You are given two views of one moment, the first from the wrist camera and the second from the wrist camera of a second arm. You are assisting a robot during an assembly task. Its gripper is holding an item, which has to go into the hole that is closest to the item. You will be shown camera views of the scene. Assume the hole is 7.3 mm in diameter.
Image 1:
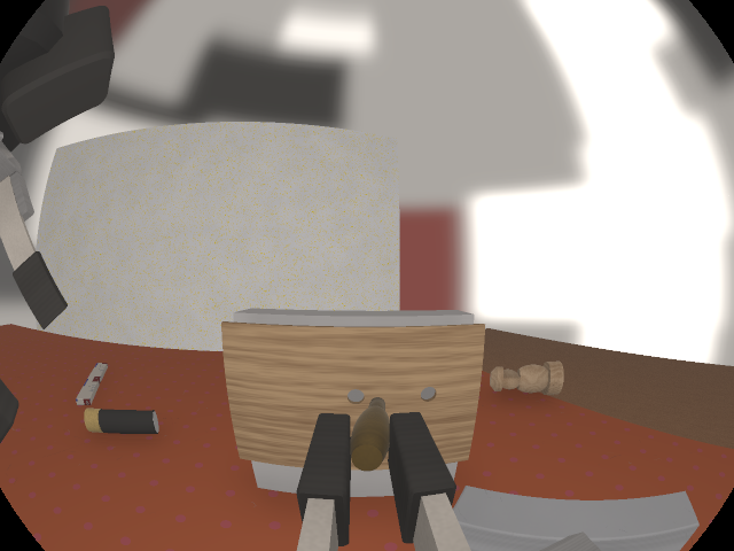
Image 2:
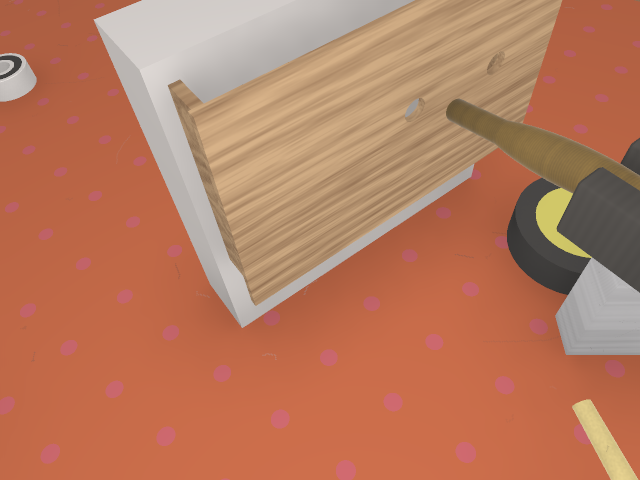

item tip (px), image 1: [377, 404]
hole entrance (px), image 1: [355, 396]
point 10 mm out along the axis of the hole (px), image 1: [355, 407]
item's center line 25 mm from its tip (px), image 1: [374, 419]
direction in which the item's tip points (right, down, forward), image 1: [0.07, 0.29, 0.96]
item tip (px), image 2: [454, 109]
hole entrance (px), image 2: [415, 110]
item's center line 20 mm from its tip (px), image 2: [507, 135]
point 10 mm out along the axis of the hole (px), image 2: [440, 128]
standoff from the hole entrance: 6.4 mm
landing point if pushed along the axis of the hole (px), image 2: [438, 98]
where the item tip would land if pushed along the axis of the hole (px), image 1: [376, 398]

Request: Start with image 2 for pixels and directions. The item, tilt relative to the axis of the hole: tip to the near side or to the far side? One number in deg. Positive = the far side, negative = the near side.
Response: 15

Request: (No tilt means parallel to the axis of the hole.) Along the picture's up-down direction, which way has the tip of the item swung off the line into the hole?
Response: Downward

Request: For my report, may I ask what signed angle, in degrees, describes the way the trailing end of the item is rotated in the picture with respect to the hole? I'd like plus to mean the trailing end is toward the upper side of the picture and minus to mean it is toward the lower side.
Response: +5°

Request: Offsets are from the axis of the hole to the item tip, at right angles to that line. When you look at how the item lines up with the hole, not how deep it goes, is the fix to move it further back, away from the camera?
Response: No

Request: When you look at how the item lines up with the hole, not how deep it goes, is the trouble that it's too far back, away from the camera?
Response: Yes
